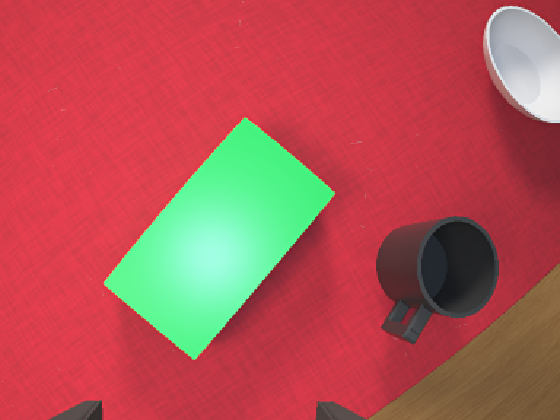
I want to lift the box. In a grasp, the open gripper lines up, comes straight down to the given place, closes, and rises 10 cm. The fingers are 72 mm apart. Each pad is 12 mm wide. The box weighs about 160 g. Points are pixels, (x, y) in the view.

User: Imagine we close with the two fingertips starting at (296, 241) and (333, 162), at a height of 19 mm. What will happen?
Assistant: A finger hits the box on the way in.
